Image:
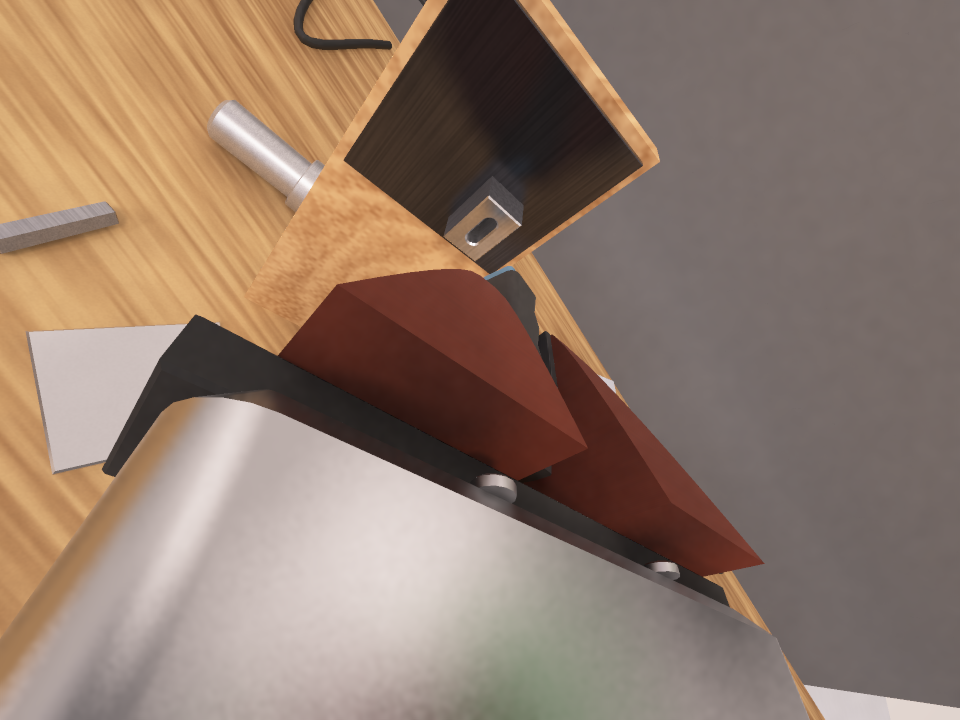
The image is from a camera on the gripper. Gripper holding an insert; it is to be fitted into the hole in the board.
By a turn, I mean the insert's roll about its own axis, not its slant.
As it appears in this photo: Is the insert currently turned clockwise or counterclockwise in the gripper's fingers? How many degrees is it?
15.0° clockwise

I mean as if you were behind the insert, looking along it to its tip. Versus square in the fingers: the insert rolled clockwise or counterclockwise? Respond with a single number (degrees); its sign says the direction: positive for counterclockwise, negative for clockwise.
-15.0

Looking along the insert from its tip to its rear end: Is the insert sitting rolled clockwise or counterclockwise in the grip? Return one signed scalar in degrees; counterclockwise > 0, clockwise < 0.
15.0
